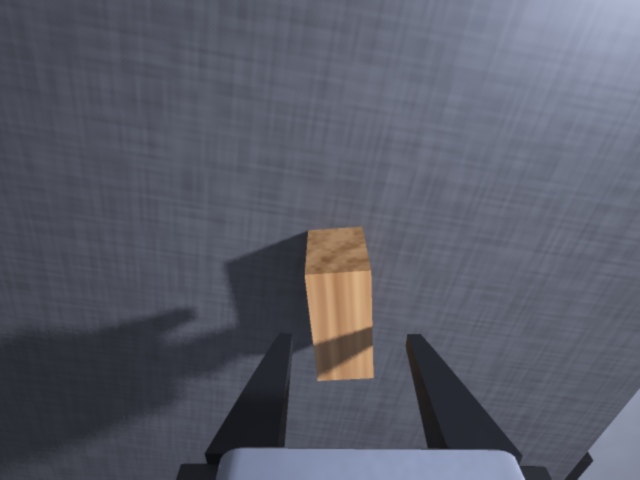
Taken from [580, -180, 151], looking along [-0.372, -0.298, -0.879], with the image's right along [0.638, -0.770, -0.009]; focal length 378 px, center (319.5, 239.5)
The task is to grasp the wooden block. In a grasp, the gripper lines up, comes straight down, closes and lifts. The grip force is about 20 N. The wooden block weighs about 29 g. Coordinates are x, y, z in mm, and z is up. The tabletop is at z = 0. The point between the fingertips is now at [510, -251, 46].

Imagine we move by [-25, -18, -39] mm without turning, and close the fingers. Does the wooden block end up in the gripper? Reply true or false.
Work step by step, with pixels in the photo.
Open fingertips: [296, 330] and [381, 330]
Their height above the table: 7 mm
Way in: clear.
The fingers overlap it by 29 mm from their tips.
Width at the pads: 24 mm
Once gripped, the pads press on it head-on.
Weight: about 29 g
Center of mass: [340, 302], 27 mm horizontally from the middle of where it's gripped
The pads can hold that.
Answer: true
